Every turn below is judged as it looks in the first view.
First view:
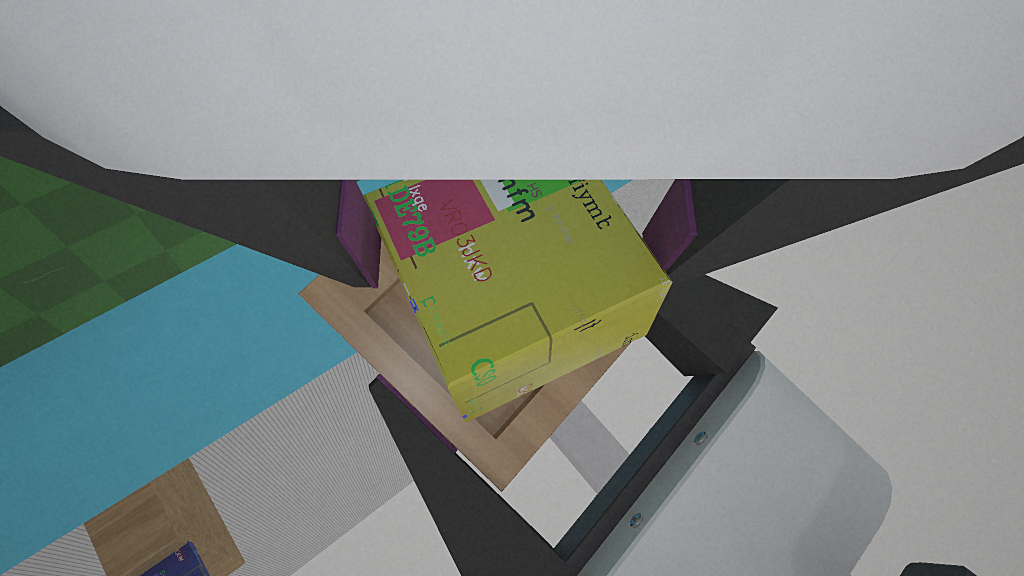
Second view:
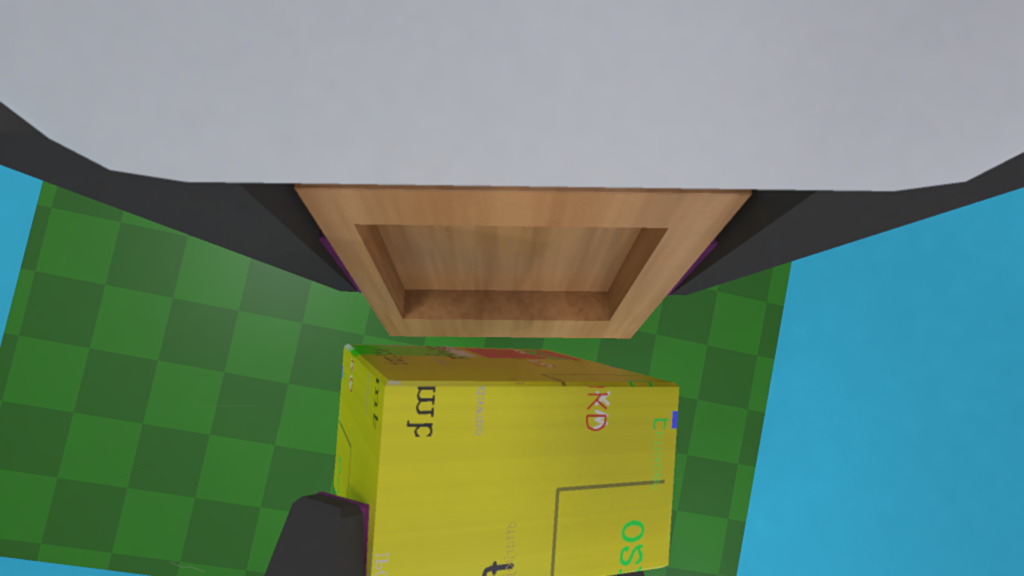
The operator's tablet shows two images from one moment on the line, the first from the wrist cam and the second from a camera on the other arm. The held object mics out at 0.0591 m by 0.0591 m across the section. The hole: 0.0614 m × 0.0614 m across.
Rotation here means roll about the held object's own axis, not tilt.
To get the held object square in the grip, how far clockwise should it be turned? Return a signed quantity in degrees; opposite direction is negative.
25
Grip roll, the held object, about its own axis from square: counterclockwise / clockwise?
Counterclockwise
